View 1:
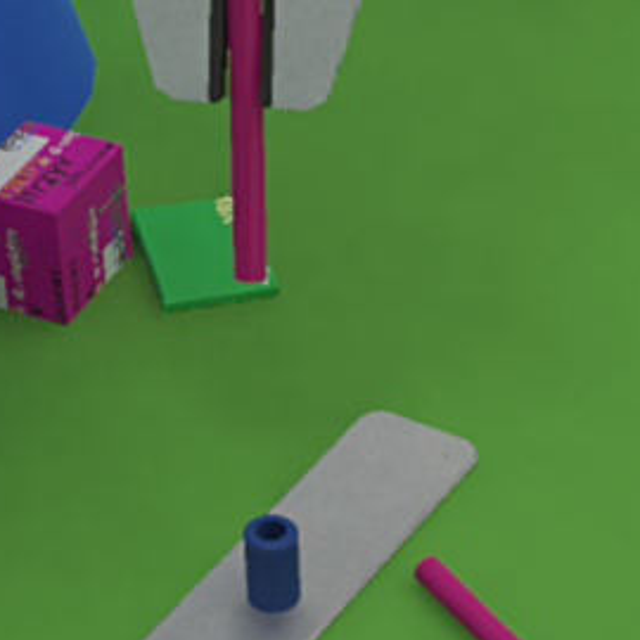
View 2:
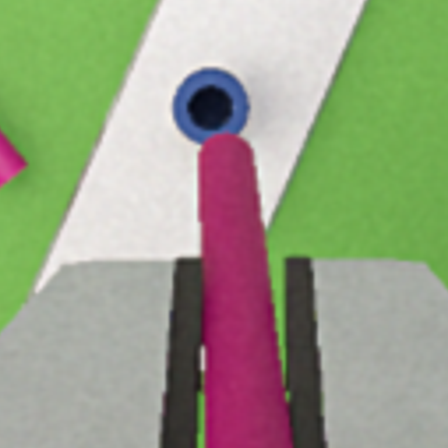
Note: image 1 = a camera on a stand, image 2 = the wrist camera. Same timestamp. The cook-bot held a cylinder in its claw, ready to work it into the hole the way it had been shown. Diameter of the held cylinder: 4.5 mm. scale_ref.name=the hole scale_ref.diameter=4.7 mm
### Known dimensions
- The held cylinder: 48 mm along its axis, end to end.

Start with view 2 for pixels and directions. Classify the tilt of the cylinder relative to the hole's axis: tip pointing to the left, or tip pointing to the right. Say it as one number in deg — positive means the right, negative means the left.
-1
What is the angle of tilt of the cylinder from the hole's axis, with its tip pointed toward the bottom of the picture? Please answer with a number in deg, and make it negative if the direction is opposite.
-16
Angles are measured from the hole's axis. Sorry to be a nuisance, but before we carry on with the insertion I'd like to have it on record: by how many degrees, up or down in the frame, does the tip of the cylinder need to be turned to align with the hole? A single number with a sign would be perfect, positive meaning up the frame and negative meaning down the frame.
-16°
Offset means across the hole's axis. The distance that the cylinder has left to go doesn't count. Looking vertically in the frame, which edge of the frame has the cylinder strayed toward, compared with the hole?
The bottom edge
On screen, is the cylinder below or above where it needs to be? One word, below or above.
below
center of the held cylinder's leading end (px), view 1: [250, 277]
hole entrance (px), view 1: [270, 530]
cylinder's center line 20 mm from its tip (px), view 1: [247, 131]
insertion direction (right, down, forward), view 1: [-0.05, 0.74, 0.68]
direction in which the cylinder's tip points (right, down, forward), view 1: [-0.04, 0.90, 0.44]
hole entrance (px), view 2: [210, 108]
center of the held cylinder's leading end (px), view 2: [226, 160]
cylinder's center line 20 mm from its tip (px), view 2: [234, 268]
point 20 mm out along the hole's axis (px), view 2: [208, 118]
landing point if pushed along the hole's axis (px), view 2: [225, 128]
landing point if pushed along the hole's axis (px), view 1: [262, 520]
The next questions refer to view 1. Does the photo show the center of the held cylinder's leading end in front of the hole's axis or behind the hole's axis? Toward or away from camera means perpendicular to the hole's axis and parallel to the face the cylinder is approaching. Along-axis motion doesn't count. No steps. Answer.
behind
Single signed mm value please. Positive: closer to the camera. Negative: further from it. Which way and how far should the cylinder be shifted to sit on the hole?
2.3
